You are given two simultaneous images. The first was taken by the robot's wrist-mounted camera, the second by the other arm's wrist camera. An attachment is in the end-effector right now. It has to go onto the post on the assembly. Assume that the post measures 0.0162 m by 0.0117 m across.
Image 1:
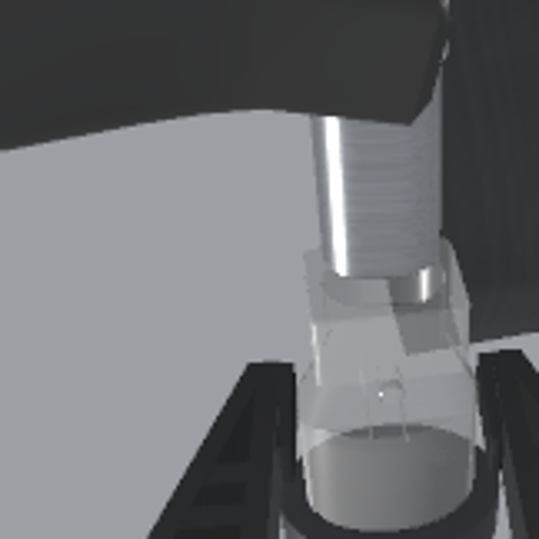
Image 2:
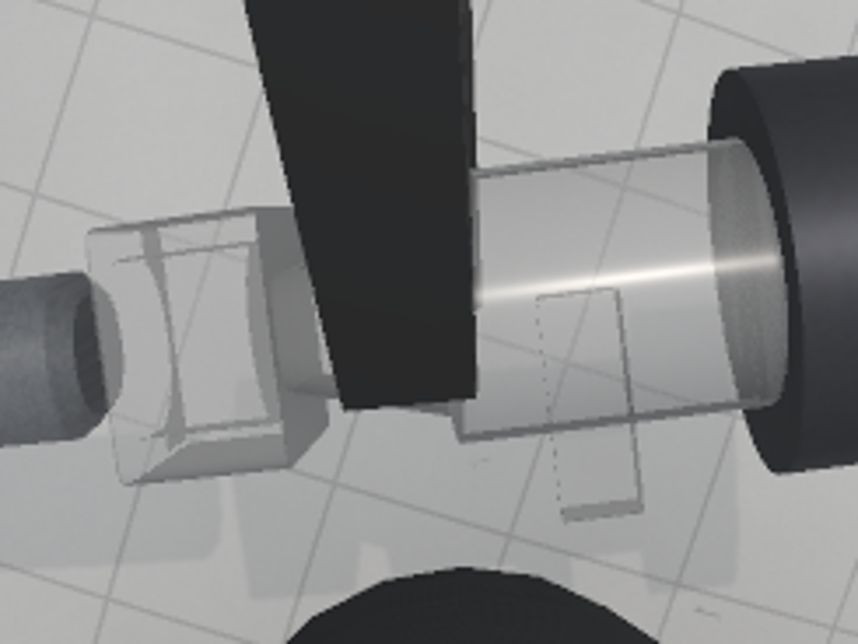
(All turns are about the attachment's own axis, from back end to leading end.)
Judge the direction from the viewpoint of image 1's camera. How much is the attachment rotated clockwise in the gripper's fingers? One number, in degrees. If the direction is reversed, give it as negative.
-5
